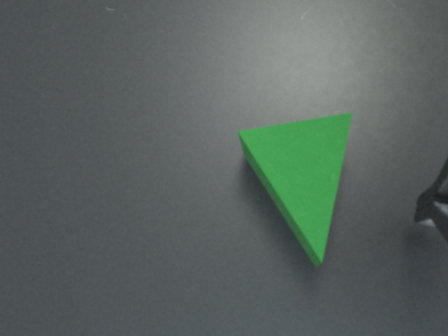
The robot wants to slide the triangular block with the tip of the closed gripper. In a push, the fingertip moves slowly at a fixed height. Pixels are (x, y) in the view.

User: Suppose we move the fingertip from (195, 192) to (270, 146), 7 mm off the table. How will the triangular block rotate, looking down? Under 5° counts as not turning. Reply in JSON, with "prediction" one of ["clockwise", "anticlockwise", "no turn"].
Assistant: {"prediction": "clockwise"}

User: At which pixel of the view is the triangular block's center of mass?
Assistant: (302, 176)

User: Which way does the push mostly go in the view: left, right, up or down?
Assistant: right
